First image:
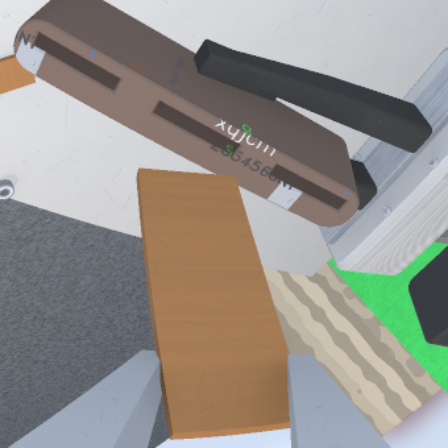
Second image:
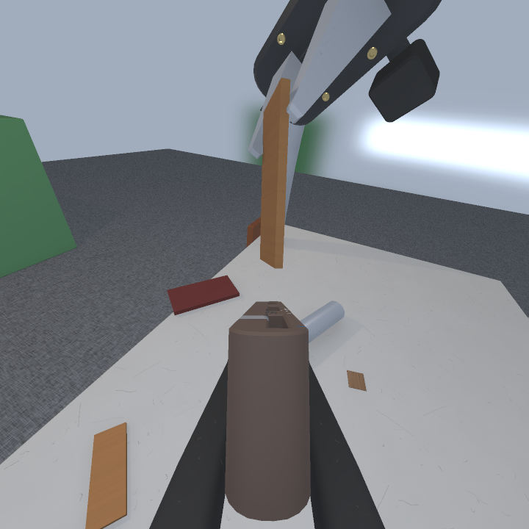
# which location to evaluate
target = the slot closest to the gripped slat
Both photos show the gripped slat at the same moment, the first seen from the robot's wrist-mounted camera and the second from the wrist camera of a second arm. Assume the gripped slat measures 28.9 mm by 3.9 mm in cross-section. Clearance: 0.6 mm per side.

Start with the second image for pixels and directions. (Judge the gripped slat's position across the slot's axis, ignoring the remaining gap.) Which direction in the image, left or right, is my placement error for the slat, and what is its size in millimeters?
Left, 2.0 mm
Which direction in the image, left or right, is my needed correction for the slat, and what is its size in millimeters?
Right, 2.0 mm
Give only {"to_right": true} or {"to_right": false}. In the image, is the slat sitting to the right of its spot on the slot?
{"to_right": false}
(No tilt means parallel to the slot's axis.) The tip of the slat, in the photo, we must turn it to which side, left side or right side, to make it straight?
right
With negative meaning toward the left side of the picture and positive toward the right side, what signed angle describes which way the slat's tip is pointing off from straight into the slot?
-2°
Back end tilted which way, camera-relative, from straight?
Toward the camera.
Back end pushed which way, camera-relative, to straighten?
Away from the camera.
